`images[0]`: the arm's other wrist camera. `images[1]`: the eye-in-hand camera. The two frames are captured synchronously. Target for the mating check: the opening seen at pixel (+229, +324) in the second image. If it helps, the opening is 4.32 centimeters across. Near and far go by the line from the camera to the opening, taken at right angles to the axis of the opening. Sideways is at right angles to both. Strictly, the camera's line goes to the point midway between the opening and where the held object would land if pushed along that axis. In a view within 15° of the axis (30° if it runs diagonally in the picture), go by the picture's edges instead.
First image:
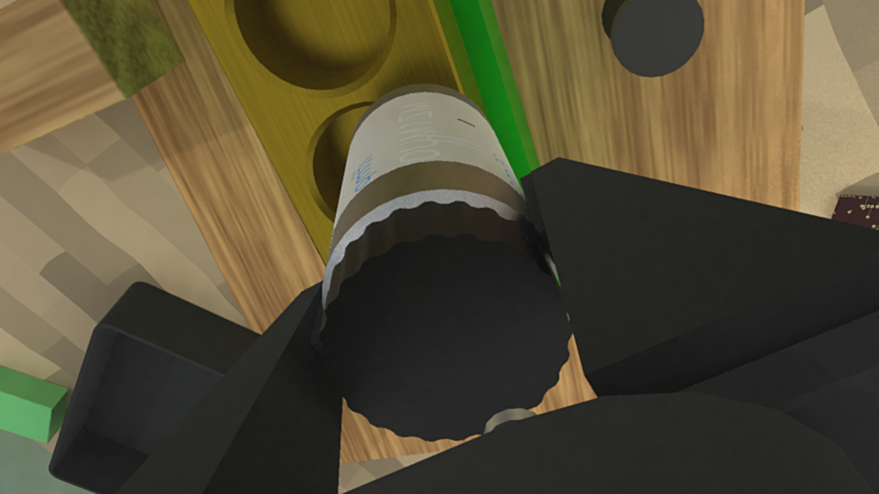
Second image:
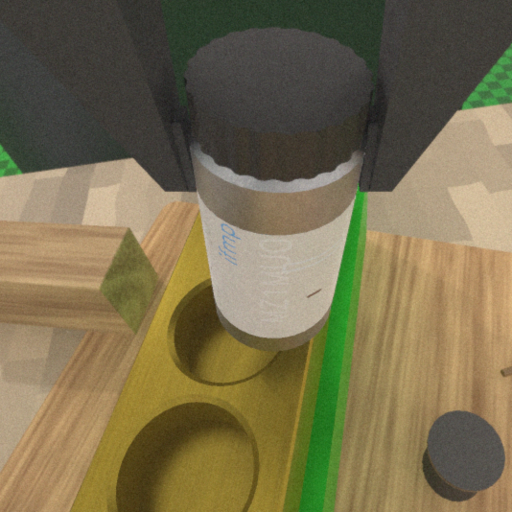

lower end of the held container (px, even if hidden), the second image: (273, 299)

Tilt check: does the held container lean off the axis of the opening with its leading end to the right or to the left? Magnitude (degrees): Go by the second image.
8 degrees left

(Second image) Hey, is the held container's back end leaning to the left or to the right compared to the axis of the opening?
right
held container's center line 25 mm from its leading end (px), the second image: (274, 259)

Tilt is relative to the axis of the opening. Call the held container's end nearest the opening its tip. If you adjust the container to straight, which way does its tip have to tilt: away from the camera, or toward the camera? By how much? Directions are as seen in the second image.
Toward the camera, 3 degrees

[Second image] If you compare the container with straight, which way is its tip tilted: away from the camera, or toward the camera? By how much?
Away from the camera, 3 degrees
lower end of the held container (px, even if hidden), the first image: (423, 155)
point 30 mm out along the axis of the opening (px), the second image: (210, 280)
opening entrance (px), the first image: (380, 176)
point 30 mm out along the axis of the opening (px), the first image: (364, 222)
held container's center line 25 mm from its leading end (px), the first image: (427, 188)
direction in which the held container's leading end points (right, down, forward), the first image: [-0.05, -0.46, 0.89]
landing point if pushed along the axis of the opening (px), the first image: (426, 140)
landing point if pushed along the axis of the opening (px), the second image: (277, 314)
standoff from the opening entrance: 11.1 mm

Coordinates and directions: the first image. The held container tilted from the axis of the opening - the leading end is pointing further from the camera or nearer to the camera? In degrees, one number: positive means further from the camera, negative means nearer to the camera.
6
